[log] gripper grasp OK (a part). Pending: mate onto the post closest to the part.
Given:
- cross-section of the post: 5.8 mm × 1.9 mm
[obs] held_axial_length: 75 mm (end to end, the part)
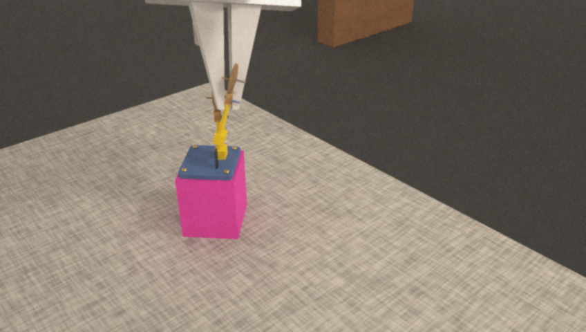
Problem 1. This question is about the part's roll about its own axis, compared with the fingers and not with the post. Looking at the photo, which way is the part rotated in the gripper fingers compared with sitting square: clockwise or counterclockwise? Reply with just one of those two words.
clockwise
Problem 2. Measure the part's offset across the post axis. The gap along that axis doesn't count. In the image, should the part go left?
Yes
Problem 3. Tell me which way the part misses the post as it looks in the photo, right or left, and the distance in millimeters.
Right, 3.9 millimeters
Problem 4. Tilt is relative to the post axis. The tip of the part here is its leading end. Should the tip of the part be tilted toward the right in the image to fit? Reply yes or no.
yes
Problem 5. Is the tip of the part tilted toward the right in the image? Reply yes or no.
no
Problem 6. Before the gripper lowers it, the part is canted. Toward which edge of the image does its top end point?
Right
